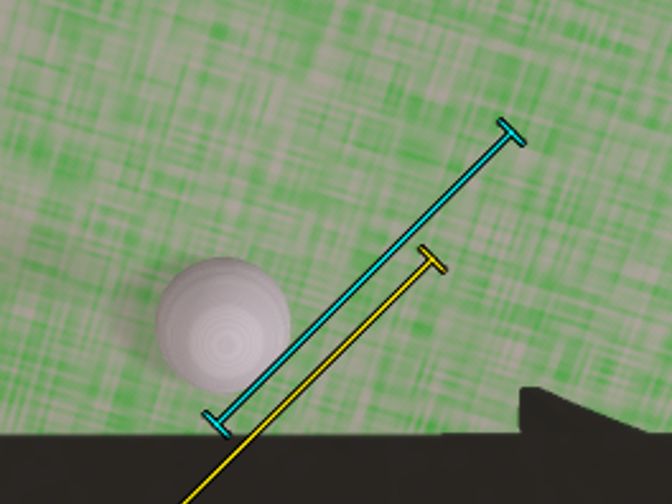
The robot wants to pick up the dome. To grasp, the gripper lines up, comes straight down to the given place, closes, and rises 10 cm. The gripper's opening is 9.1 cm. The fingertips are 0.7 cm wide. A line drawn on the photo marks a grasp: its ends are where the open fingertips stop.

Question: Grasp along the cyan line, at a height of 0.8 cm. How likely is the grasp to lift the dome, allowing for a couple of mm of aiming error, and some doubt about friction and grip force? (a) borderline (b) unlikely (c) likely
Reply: b
